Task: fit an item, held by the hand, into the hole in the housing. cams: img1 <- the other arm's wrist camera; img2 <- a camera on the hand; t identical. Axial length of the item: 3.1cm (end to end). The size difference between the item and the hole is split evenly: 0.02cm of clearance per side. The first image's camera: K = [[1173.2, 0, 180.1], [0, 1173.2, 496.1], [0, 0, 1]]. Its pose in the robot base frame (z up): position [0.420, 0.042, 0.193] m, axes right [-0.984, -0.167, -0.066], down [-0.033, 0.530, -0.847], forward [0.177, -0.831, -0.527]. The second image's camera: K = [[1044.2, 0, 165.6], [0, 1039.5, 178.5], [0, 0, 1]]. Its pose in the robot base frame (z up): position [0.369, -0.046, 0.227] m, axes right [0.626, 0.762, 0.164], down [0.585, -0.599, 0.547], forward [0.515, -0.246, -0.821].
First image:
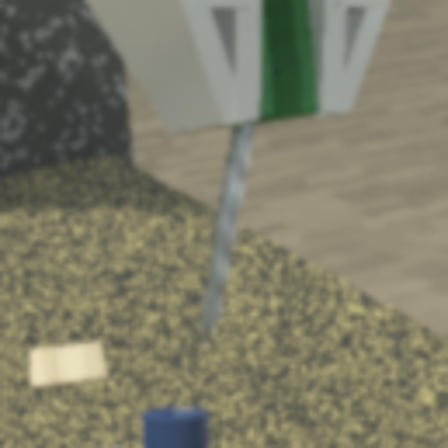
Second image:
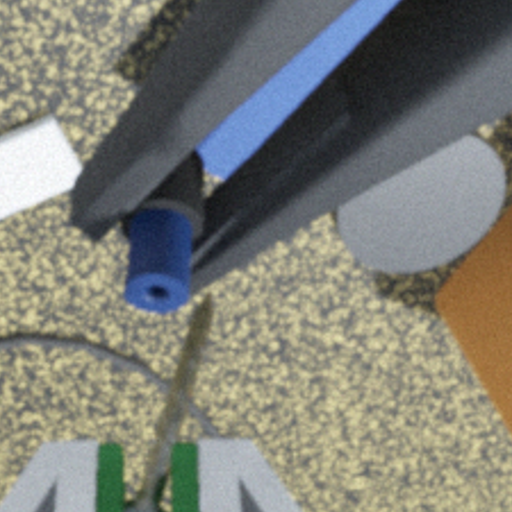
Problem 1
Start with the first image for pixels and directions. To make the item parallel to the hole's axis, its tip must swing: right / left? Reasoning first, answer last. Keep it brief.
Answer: Tip at (204, 348)
20 mm back along its center line: (235, 169)
If it were straight, that would be at (196, 167)
The difference has a component of 39.7 px right
At about 9.04 px/mm, that's 39.7 / 9.04 = 4.4 mm
Its tail end leans asin(4.4 / 20) = 13° that way, so its tip points left
Answer: right
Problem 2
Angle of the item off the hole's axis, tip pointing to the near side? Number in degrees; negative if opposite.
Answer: +2
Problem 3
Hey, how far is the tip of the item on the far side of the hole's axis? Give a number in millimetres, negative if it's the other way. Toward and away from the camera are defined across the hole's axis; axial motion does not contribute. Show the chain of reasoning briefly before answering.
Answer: The first image: tip at (204, 348), hole at (174, 413)
The second image: tip at (210, 292), hole at (156, 294)
Let g be the gap along the axis, d the offset away from the first image's camera, and s the offset to the right in the first image
s ≈ 4.0 mm
In the first image it looks 7.3 mm out along the axis: 0.98 g + 0.18 d = 7.3
In the second image it looks 6.1 mm across the axis (right is positive): -0.61 d - 0.79 s = 6.1
Solving: g = 10.2 mm, d = -15.2 mm
Answer: -15.2
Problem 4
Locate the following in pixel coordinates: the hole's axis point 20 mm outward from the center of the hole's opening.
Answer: (166, 255)
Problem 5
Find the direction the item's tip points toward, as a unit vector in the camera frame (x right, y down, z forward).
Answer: [-0.17, 0.96, 0.21]
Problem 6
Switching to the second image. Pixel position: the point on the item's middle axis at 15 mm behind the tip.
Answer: (180, 392)
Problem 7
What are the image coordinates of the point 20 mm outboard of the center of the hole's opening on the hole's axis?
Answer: (147, 428)
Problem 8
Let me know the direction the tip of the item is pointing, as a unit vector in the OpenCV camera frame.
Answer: [0.24, -0.62, 0.75]
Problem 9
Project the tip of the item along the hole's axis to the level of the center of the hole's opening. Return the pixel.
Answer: (211, 226)
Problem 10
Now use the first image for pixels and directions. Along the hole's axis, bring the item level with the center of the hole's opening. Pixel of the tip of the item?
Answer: (208, 434)
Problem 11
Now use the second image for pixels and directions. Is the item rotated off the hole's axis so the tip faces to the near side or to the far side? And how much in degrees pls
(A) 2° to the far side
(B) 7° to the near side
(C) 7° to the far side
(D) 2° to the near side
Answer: C
